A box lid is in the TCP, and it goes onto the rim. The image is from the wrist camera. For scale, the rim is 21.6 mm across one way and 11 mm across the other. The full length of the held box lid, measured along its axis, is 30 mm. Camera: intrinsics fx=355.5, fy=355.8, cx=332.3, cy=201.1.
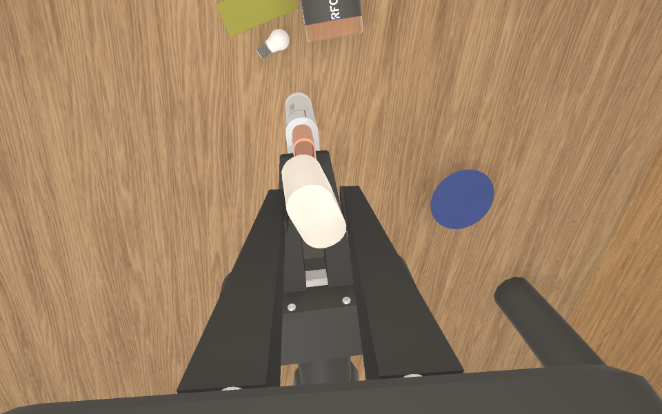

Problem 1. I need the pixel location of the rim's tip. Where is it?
(305, 159)

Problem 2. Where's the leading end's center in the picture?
(307, 183)

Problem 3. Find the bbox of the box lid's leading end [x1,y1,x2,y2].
[281, 154, 331, 210]

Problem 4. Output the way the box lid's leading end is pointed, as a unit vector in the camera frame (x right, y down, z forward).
[-0.18, -0.47, 0.87]

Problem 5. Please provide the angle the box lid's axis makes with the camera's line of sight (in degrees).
26°

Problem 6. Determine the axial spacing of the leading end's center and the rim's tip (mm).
27.1 mm

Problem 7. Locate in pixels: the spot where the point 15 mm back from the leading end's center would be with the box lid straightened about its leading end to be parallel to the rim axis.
(309, 199)

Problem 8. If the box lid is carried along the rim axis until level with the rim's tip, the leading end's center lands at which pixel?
(304, 160)

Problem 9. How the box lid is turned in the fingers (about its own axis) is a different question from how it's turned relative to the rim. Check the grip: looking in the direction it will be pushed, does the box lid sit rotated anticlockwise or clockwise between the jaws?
It sits rotated anticlockwise between the jaws.

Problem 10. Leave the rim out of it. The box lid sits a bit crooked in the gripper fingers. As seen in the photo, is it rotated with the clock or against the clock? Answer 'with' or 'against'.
against

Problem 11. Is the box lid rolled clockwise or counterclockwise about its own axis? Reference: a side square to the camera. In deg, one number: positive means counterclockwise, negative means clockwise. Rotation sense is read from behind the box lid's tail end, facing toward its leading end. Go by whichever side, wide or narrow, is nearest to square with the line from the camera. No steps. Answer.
12

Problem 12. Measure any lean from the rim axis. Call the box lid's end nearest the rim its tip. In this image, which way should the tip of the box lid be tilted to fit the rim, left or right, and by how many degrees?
Right, 4 degrees

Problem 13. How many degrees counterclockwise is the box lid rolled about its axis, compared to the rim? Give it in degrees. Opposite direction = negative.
21

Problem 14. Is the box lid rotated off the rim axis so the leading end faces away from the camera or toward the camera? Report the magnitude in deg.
0°

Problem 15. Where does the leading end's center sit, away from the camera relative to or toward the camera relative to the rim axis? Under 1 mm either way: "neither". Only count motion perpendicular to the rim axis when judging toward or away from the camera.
neither

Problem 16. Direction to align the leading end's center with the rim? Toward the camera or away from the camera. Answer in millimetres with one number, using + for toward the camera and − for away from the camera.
0.6
